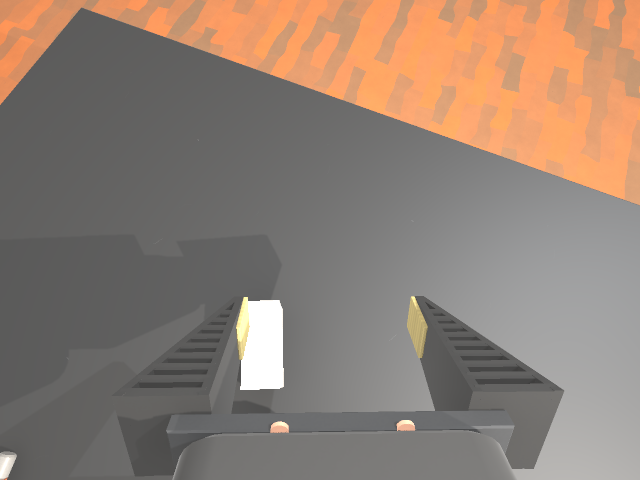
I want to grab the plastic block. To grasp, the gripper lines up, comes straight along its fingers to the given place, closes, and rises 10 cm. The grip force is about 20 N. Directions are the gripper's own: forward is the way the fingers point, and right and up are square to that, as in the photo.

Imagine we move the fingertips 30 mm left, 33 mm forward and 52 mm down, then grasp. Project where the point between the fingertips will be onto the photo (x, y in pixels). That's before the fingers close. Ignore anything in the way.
(269, 353)

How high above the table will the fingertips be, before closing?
27 mm

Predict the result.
It's held firmly, and lifts cleanly.

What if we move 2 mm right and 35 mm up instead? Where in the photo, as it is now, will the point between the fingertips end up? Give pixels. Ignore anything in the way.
(336, 239)

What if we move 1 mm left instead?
(327, 311)

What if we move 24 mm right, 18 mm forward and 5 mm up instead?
(379, 279)

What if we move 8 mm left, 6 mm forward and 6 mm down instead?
(311, 315)
